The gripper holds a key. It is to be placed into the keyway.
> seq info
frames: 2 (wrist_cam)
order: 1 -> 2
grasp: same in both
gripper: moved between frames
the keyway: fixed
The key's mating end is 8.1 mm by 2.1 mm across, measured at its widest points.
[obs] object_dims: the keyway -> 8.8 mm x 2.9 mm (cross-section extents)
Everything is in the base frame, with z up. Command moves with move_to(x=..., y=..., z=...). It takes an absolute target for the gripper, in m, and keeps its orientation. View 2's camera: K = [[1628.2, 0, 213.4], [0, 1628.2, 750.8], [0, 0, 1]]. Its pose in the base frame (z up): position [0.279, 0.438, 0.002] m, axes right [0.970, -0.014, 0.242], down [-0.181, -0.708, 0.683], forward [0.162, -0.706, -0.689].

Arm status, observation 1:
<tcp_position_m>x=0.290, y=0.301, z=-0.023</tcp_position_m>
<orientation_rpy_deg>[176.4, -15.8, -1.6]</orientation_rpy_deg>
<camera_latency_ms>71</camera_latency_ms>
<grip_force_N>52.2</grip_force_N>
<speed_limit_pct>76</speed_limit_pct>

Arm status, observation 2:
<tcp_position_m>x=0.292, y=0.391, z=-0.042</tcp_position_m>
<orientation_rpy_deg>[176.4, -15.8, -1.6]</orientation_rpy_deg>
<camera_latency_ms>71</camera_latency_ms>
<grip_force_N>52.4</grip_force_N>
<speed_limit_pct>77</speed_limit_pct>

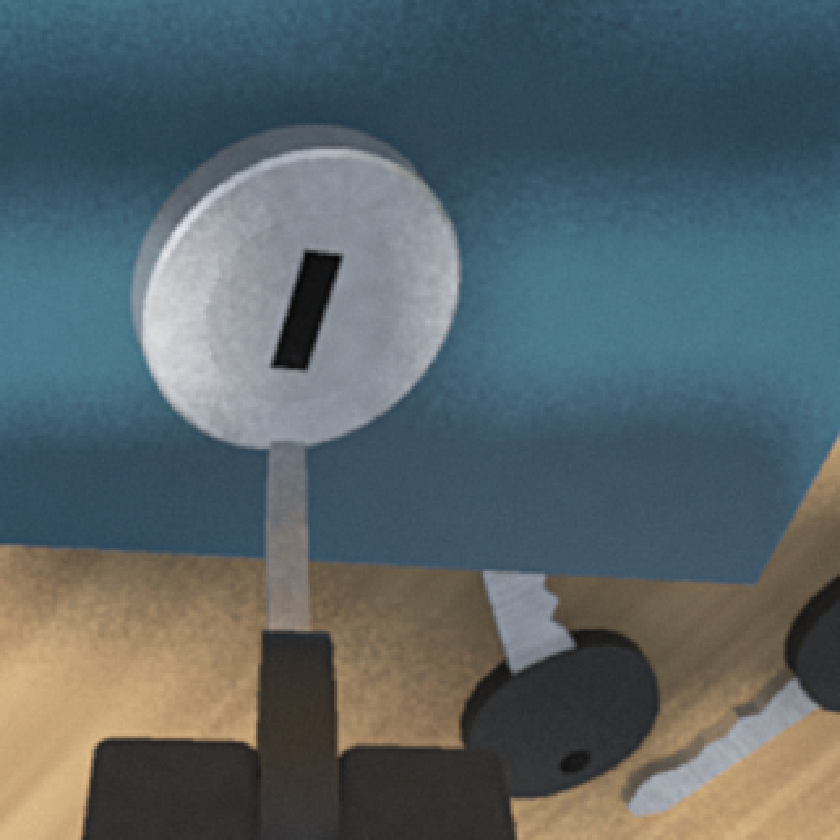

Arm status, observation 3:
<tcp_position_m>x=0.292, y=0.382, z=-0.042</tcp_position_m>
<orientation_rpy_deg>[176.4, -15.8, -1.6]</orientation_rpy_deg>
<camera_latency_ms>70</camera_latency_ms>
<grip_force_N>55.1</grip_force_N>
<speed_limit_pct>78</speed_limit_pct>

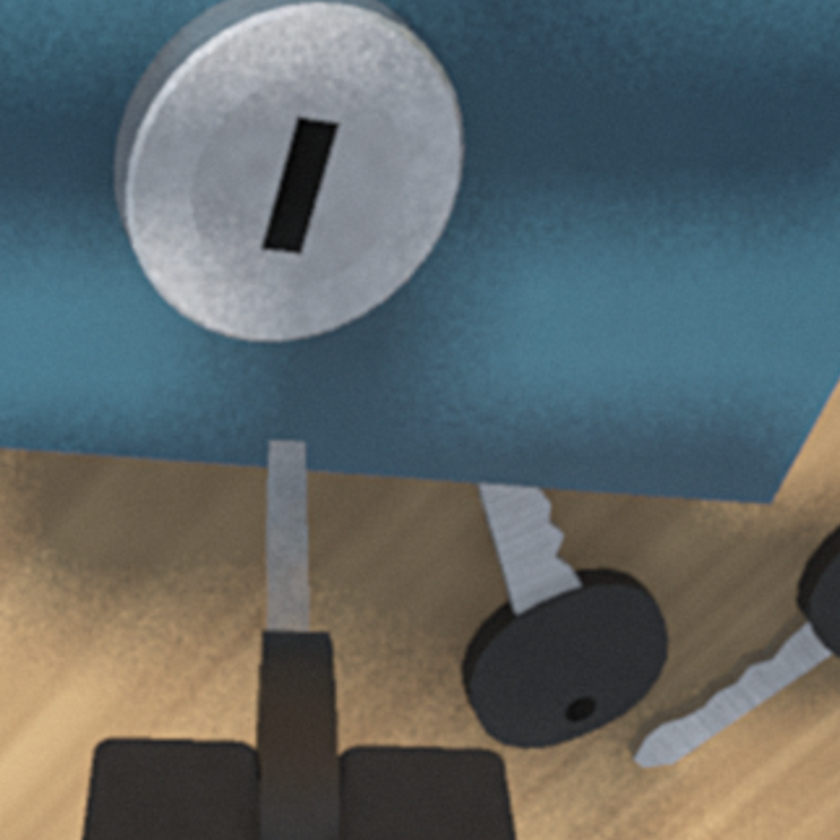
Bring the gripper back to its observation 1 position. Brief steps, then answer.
Now at x=0.292, y=0.382, z=-0.042
Move by x=-0.002, y=-0.081, z=0.019
x: 0.292 - 0.002 = 0.290
y: 0.382 - 0.081 = 0.301
z: -0.042 + 0.019 = -0.023
So: move_to(x=0.290, y=0.301, z=-0.023)
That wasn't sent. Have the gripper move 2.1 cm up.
move_to(x=0.292, y=0.382, z=-0.021)
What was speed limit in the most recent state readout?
78%
